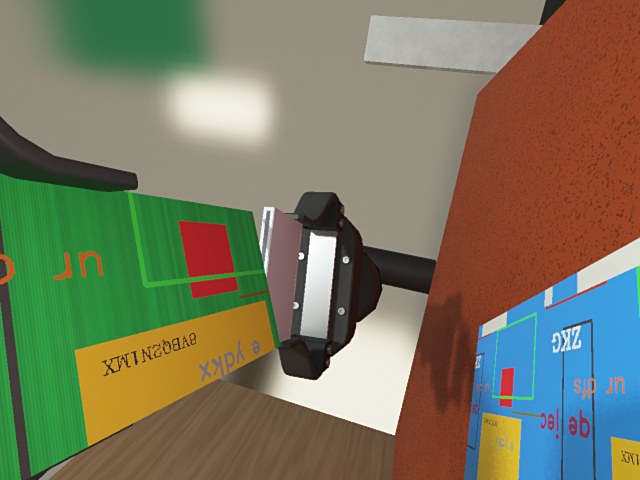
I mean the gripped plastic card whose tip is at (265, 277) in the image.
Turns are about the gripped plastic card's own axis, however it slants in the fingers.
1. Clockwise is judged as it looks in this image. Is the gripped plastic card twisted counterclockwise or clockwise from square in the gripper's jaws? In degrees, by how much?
15° counterclockwise

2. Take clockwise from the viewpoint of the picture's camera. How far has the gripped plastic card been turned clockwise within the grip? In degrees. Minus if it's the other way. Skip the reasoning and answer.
-15

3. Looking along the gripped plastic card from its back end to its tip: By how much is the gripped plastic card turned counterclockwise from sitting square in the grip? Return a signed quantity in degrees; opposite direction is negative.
+15

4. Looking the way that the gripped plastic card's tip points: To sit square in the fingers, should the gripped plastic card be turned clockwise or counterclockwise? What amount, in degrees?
15° clockwise
